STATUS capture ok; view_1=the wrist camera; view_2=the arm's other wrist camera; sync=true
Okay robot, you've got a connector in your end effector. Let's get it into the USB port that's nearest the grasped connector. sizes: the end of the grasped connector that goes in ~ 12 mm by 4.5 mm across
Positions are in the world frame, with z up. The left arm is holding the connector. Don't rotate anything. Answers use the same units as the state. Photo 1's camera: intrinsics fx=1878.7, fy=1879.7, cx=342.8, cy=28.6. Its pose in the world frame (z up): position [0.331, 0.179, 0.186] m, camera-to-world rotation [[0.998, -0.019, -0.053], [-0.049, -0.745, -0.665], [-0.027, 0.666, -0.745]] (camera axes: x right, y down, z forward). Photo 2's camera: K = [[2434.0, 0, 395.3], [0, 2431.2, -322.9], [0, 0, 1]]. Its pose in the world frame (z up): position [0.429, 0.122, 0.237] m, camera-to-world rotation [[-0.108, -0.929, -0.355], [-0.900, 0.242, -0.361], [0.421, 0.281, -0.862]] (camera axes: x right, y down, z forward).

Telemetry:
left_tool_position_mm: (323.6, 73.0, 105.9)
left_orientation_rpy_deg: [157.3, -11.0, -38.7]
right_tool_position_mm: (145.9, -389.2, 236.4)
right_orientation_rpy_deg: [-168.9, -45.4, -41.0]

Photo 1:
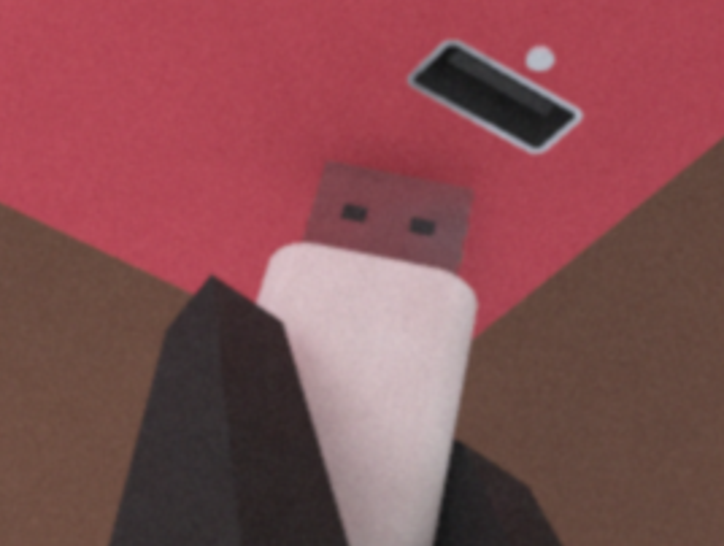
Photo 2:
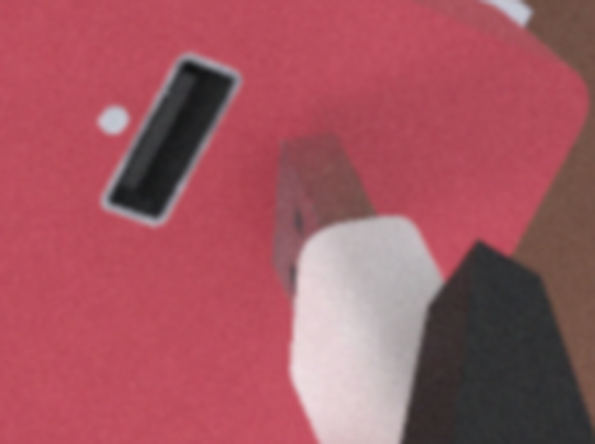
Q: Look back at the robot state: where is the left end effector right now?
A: (323.6, 73.0, 105.9)
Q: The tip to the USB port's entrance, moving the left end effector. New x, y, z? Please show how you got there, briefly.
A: Now at (323.6, 73.0, 105.9)
Move by (7.7, 9.2, -1.3)
x: 323.6 + 7.7 = 331.3
y: 73.0 + 9.2 = 82.2
z: 105.9 - 1.3 = 104.6
So: (331.3, 82.2, 104.6)
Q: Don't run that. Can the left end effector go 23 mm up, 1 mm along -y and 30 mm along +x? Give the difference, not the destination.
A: (30.0, -1.0, 23.0)
